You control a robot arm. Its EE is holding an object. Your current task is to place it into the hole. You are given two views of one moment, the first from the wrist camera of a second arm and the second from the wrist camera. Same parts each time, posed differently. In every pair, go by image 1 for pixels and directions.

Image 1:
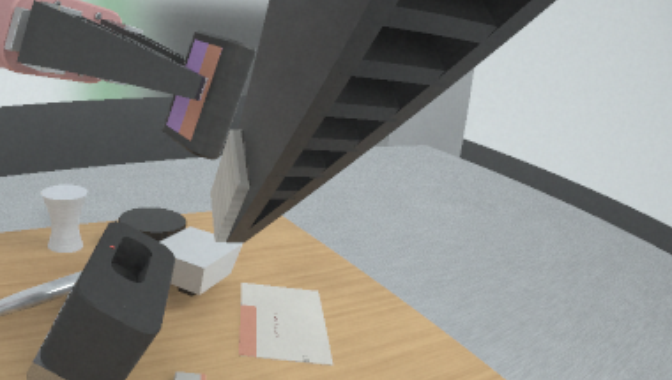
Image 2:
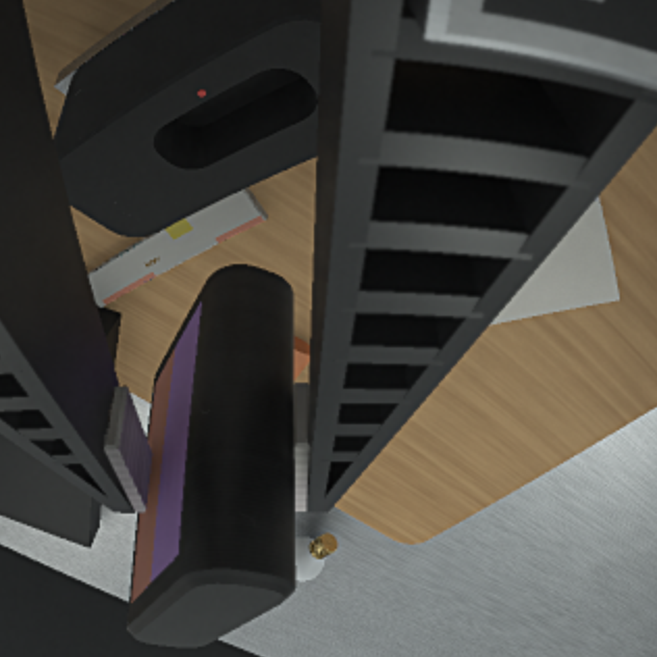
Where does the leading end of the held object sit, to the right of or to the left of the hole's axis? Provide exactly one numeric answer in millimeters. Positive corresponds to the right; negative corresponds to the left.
-4.5
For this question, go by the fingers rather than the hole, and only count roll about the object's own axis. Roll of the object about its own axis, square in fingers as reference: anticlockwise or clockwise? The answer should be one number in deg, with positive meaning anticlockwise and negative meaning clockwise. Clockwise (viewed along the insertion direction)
-27
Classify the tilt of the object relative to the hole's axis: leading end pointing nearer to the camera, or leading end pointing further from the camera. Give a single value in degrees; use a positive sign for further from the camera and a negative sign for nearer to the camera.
-4
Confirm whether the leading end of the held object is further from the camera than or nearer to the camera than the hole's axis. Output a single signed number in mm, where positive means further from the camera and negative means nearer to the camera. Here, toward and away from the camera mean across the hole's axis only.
0.8
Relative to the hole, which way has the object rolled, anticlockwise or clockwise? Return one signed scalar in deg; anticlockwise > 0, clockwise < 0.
31

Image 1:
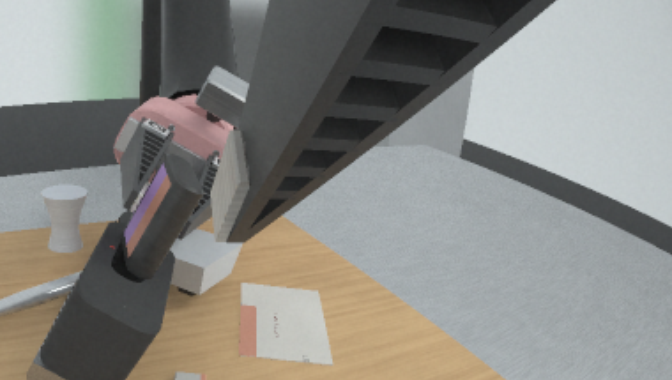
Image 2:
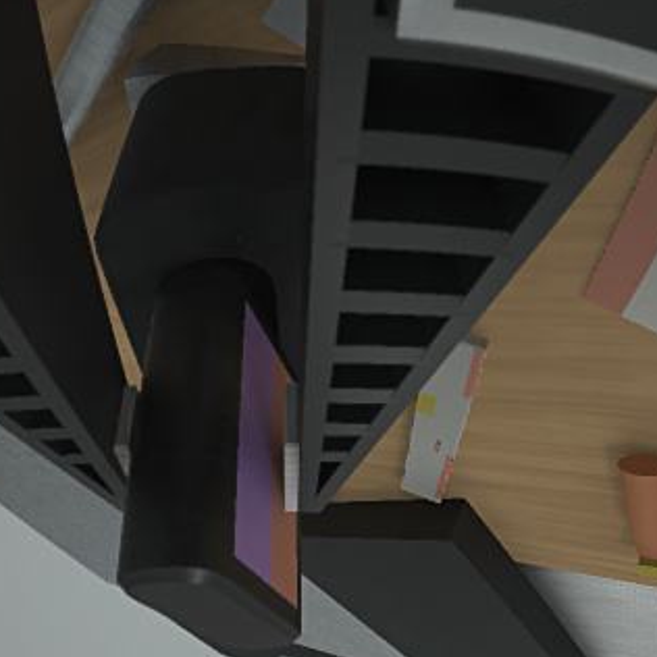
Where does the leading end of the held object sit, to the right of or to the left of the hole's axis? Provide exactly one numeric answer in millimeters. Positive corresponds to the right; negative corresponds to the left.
0.9
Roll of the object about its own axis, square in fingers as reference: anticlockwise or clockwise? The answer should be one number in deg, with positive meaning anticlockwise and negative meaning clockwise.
19
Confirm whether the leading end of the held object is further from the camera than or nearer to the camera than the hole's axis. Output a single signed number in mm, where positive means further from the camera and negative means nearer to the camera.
2.7
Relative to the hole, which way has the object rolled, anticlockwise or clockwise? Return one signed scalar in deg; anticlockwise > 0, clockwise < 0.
17
